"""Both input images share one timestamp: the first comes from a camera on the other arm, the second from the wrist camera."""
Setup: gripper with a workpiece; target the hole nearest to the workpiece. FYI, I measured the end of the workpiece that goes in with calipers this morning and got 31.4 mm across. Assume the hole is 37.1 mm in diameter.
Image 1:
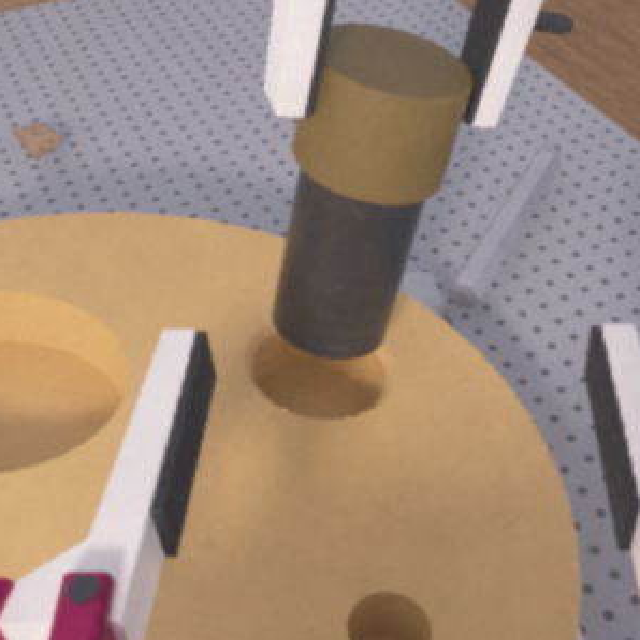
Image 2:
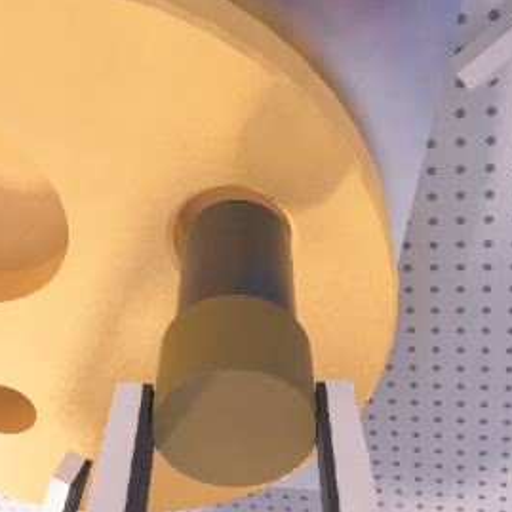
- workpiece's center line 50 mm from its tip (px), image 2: (235, 356)
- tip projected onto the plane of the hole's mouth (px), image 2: (239, 228)
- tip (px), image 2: (237, 248)
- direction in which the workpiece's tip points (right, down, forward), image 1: [-0.25, 0.75, 0.61]
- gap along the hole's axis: 11.0 mm

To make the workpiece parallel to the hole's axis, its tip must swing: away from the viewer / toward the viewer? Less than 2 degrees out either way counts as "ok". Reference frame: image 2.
ok
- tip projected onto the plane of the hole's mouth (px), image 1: (323, 350)
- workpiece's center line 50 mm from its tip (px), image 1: (368, 161)
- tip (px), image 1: (329, 320)

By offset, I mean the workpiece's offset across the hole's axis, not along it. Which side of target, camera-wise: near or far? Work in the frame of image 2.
Near.

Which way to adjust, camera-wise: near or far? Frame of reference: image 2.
Far.
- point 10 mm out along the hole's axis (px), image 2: (229, 261)
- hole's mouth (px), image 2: (232, 243)
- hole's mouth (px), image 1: (320, 364)
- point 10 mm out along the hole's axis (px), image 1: (325, 337)

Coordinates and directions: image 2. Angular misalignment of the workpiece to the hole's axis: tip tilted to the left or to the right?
left

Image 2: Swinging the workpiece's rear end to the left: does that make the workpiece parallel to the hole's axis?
yes
